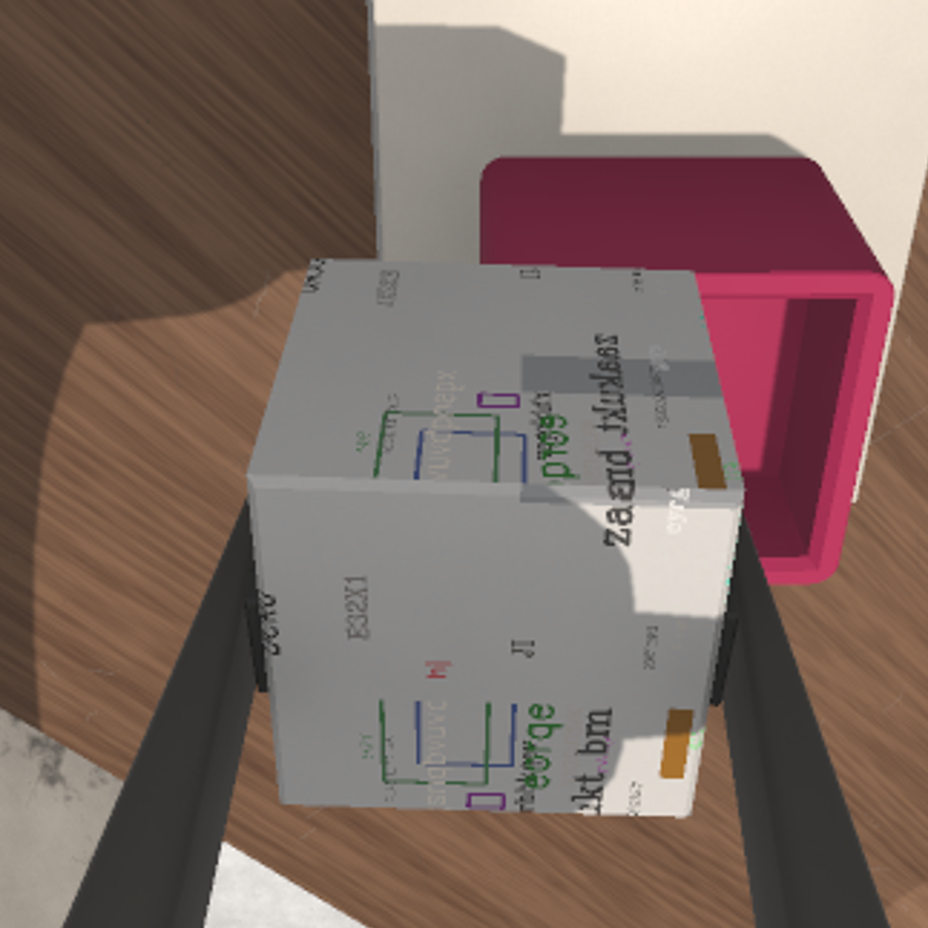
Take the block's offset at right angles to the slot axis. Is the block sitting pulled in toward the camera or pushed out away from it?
Pulled in toward the camera, 22.6 mm.
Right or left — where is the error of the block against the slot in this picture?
Left
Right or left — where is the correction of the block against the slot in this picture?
Right
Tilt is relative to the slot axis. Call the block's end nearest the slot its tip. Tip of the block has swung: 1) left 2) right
2
